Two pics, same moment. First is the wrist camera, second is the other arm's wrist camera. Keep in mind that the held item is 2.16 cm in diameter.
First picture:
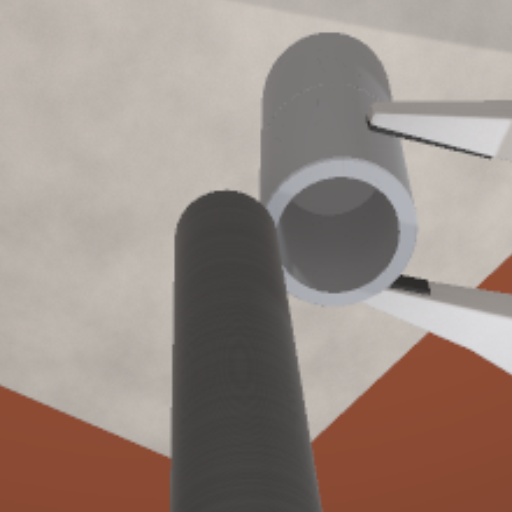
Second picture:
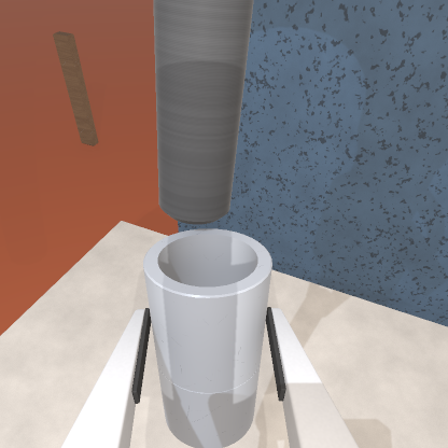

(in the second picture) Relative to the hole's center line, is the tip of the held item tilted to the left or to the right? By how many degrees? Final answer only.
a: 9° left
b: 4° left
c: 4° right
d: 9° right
b
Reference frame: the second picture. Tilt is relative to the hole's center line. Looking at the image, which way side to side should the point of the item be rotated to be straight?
Right
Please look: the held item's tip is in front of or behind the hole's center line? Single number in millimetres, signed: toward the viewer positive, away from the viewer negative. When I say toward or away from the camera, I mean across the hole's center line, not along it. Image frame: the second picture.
-24
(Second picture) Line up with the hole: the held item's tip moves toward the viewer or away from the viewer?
Toward
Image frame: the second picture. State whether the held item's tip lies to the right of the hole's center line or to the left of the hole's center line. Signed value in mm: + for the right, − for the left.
-4
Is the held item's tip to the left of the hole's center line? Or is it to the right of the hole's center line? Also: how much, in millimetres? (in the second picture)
Left, 4 mm
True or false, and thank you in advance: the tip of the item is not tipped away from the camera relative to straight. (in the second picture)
False
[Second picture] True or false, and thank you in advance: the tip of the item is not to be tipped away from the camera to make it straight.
True
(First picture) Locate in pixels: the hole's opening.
(337, 238)
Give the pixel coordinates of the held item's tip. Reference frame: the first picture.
(226, 237)
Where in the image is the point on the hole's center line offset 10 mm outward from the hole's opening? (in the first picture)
(339, 264)
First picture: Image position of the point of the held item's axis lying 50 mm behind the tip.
(236, 378)
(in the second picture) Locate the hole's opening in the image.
(208, 257)
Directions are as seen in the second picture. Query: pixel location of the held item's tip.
(194, 209)
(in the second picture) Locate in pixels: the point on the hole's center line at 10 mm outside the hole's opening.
(207, 222)
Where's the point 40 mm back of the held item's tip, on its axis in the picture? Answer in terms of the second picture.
(201, 50)
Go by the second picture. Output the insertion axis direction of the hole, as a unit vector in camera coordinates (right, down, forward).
[-0.01, 0.75, 0.66]
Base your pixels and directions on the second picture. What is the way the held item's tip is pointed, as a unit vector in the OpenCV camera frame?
[-0.09, 0.71, 0.70]
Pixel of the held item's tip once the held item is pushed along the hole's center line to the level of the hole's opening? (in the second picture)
(194, 218)
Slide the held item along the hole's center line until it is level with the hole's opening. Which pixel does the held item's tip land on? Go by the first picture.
(226, 230)
